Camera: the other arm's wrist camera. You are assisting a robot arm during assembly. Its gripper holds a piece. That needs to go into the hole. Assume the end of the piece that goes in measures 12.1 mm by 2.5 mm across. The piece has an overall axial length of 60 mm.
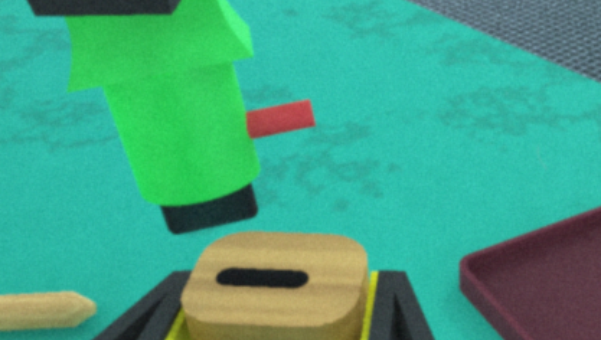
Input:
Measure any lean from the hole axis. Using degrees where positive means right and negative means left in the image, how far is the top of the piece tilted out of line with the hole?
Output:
-4°
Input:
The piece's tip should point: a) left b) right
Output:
a
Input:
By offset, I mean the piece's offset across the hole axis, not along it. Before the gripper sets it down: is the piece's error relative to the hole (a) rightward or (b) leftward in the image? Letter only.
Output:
b
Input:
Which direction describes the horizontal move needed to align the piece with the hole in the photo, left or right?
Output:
Right
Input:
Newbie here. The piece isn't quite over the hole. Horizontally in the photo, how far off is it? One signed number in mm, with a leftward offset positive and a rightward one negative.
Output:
+5 mm
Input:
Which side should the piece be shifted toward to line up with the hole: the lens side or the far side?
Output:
the far side
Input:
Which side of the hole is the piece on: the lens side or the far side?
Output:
the lens side
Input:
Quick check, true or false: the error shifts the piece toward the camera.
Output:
True
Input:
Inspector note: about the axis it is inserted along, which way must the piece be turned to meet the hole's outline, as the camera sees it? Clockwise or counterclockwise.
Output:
clockwise
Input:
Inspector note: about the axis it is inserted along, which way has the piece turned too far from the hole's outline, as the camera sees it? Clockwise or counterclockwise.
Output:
counterclockwise
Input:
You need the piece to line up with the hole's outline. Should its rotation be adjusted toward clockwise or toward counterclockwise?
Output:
It should be adjusted toward clockwise.
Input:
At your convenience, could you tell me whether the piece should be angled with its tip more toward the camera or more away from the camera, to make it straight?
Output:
Away
